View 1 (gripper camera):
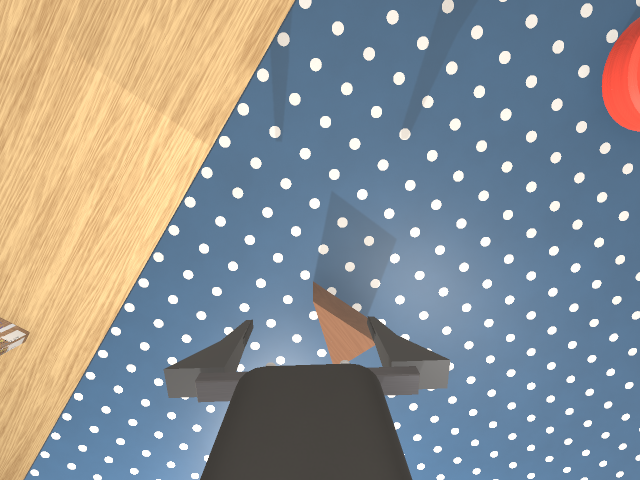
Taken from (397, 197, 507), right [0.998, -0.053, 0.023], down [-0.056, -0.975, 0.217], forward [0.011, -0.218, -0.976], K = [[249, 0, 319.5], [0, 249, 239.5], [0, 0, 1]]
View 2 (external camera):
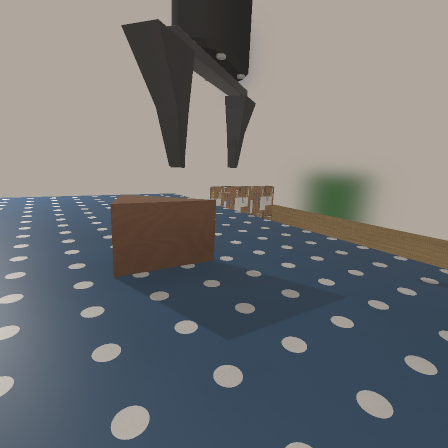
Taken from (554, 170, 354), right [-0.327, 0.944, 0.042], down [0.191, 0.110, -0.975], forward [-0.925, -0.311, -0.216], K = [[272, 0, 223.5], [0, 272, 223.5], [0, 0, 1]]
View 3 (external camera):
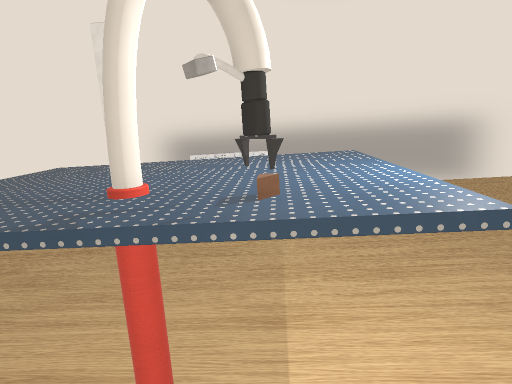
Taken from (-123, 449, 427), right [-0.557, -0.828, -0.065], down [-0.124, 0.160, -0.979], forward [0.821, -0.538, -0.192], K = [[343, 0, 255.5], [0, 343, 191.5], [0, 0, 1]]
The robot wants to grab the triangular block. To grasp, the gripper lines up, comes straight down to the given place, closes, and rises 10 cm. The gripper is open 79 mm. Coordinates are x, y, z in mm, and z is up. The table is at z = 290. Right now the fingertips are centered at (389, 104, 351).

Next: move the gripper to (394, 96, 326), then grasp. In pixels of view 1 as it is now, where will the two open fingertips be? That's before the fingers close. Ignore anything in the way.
(268, 314) and (367, 311)

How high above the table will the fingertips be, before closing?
36 mm

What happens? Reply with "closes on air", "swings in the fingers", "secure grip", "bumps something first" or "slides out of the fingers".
secure grip

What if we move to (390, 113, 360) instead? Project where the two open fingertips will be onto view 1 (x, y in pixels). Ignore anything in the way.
(250, 318) and (371, 315)

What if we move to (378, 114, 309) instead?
(250, 287) and (344, 284)

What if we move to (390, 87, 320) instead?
(265, 322) and (360, 319)

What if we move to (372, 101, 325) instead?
(239, 310) and (339, 308)

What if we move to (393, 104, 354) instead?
(257, 325) and (373, 322)

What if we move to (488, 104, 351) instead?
(396, 315) and (508, 311)
